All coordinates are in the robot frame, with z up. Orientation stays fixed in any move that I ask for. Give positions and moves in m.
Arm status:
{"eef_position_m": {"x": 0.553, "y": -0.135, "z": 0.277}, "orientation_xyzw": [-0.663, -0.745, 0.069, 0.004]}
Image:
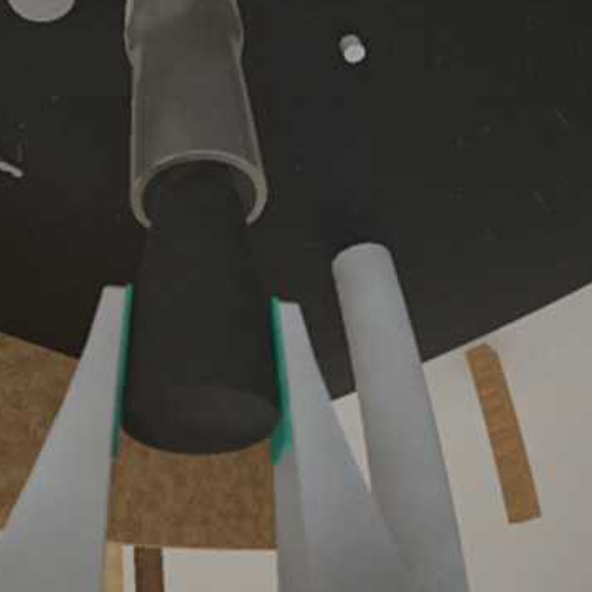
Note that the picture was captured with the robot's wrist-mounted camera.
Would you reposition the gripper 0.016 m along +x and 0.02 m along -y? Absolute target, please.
{"x": 0.569, "y": -0.155, "z": 0.277}
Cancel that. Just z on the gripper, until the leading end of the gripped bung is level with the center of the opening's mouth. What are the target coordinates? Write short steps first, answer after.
Now at {"x": 0.553, "y": -0.135, "z": 0.277}
Move by {"x": 0.000, "y": 0.000, "z": -0.001}
x: 0.553 + 0.000 = 0.553
y: -0.135 + 0.000 = -0.135
z: 0.277 - 0.001 = 0.276
Answer: {"x": 0.553, "y": -0.135, "z": 0.276}
